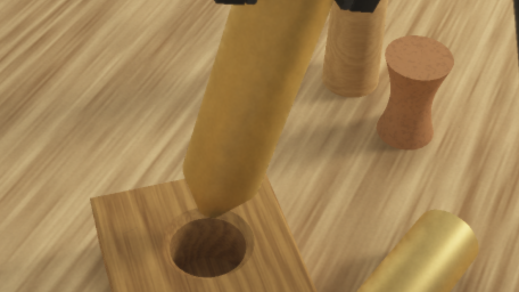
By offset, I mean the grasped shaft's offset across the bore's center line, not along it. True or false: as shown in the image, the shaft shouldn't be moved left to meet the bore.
False

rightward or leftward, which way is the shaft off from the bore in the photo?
rightward

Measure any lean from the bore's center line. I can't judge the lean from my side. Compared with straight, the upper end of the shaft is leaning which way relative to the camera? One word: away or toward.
away

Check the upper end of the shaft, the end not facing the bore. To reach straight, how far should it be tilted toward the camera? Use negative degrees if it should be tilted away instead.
4°

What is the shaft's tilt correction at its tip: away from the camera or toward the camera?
The tip needs 4° away from the camera.

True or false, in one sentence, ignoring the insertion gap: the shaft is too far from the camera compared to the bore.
True, it is too far from the camera.

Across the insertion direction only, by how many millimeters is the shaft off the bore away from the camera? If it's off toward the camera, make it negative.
+4 mm

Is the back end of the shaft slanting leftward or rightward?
It slants rightward.
